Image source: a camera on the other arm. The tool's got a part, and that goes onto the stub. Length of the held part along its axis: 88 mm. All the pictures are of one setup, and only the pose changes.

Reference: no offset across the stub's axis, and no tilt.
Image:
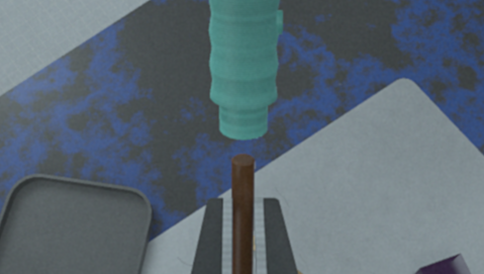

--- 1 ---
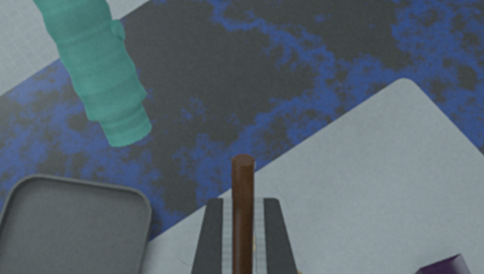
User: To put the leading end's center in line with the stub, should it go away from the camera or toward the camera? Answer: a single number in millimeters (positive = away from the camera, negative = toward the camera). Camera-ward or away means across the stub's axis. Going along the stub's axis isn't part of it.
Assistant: -11.0
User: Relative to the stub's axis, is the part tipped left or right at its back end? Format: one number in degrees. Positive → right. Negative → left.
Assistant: -19
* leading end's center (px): [131, 136]
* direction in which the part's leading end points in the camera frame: [0.33, 0.88, 0.34]

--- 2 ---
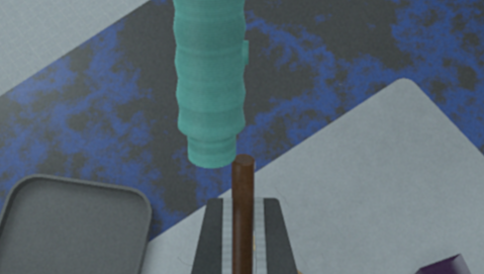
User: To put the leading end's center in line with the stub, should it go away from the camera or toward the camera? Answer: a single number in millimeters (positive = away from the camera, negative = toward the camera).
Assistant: 2.6
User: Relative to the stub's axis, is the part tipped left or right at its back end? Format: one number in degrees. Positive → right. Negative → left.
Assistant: 0
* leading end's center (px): [212, 156]
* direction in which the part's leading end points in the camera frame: [0.00, 0.90, 0.44]

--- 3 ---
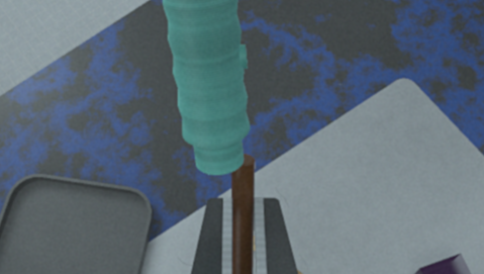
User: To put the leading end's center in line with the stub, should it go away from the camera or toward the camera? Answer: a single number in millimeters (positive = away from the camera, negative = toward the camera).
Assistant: 4.7
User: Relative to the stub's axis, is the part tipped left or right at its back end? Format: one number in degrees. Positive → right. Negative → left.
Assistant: -5
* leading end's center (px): [220, 161]
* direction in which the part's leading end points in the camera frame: [0.09, 0.88, 0.46]

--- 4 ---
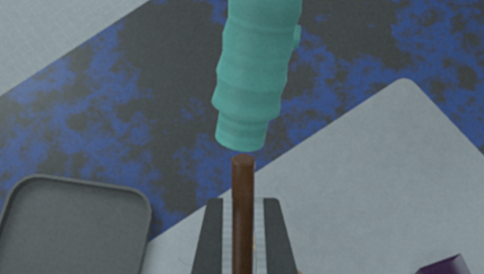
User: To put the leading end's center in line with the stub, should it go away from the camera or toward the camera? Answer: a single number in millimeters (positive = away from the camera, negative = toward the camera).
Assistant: 5.6
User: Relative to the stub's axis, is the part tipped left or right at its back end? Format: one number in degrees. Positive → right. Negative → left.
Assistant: 9
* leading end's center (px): [239, 140]
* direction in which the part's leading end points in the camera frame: [-0.17, 0.91, 0.38]

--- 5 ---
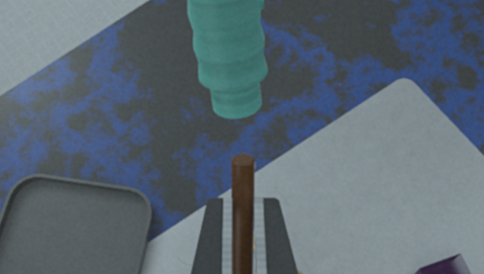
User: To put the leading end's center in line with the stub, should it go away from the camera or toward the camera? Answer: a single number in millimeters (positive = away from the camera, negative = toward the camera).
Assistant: 1.7
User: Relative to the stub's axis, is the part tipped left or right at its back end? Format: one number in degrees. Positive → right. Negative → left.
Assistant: -7
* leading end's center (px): [237, 105]
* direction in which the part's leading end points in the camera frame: [0.11, 0.84, 0.53]
